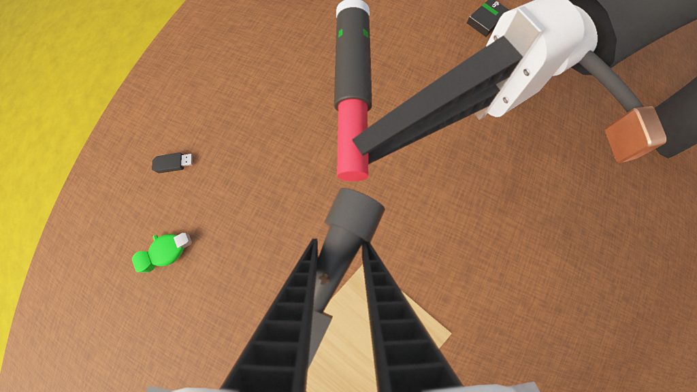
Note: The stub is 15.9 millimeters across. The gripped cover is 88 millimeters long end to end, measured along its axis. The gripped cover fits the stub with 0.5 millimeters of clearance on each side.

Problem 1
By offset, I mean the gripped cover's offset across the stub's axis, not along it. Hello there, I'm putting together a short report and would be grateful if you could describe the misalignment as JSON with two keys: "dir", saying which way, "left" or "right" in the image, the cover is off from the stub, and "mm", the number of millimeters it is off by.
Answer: {"dir": "right", "mm": 5}
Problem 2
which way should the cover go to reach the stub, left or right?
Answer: left
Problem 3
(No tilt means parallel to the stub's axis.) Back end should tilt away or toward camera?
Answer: toward
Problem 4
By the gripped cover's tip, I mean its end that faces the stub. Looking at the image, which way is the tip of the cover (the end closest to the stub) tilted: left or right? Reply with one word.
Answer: right
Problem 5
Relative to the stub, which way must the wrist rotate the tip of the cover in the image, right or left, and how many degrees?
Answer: Left, 24.1 degrees
